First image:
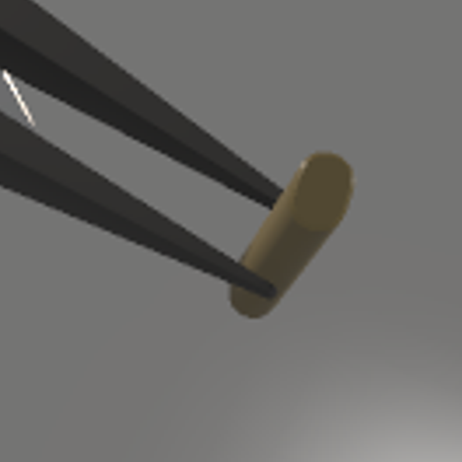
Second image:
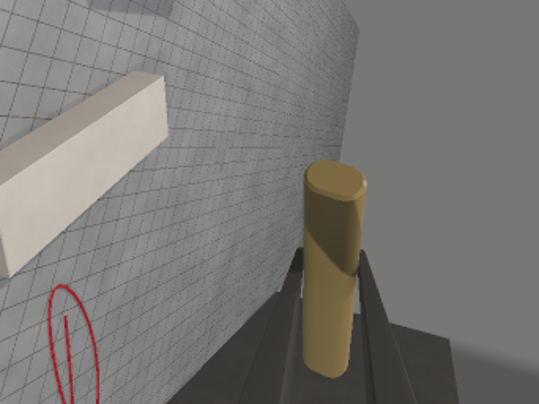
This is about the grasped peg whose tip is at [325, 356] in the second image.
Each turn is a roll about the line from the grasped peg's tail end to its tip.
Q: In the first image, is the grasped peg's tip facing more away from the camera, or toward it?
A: toward
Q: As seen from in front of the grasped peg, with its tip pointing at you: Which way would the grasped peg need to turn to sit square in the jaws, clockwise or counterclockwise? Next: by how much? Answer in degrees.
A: 18° clockwise
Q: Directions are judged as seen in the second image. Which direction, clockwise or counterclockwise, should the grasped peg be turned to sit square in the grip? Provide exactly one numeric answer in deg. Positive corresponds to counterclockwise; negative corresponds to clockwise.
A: +18
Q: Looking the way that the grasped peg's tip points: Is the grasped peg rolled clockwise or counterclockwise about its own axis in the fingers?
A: clockwise
